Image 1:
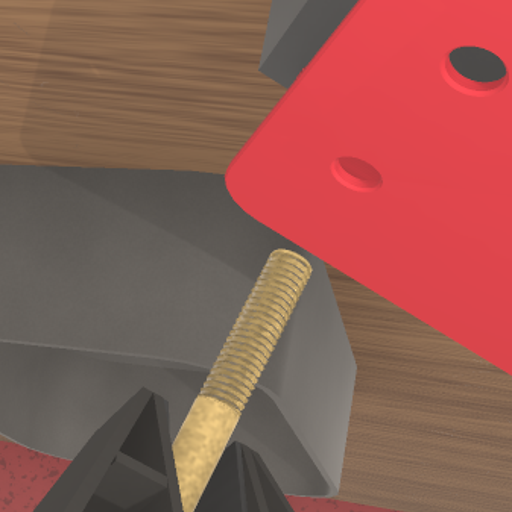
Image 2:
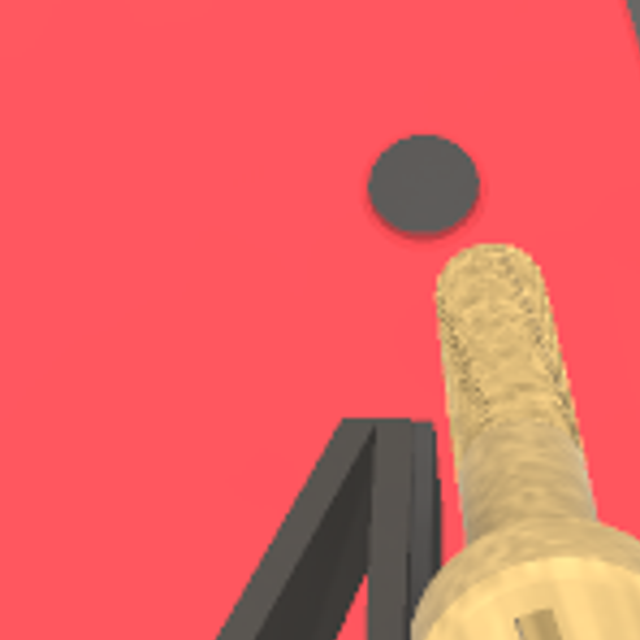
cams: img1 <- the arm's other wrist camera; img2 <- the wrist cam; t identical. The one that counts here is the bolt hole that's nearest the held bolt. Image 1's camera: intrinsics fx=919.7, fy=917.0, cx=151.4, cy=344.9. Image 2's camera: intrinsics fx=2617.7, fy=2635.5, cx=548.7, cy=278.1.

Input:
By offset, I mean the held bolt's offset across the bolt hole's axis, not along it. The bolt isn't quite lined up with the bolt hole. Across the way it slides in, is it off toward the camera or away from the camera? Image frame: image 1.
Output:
toward

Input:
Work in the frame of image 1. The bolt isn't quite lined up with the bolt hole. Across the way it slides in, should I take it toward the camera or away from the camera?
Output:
away

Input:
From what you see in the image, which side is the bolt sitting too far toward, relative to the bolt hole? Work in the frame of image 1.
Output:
The left
